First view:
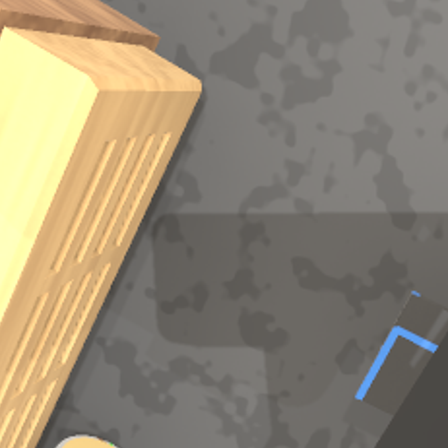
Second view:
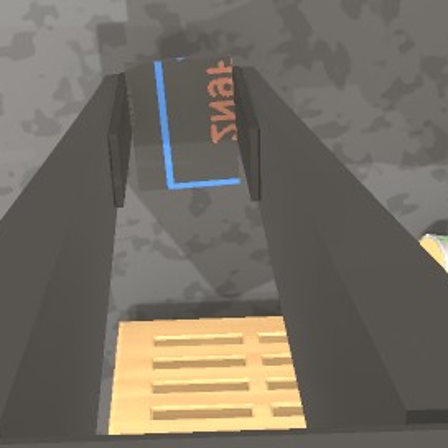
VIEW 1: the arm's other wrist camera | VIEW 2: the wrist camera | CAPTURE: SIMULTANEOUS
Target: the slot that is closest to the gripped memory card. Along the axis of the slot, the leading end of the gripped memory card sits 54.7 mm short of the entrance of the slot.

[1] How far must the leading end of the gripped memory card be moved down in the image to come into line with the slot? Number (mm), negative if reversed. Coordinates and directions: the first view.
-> +0.1

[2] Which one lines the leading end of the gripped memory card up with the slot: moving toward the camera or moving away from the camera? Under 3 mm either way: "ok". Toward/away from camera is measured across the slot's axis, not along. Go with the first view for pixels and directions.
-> ok

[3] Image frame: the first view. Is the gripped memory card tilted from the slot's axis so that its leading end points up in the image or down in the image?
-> Down

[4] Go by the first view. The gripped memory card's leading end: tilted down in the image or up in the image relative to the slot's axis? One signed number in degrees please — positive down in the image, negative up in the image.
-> +3
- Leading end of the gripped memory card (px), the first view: (383, 344)
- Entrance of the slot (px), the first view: (122, 197)
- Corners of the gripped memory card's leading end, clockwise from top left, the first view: (412, 290), (412, 293), (354, 397), (355, 392)
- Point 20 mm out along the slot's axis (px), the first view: (220, 252)
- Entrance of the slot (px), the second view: (199, 362)
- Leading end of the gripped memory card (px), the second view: (189, 185)
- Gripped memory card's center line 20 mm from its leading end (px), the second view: (181, 108)
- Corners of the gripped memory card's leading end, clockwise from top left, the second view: (139, 187), (239, 179), (240, 183), (139, 192)
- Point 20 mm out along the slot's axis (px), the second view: (195, 302)
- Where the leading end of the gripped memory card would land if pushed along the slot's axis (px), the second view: (199, 361)
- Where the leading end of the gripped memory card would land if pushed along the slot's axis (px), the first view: (123, 196)
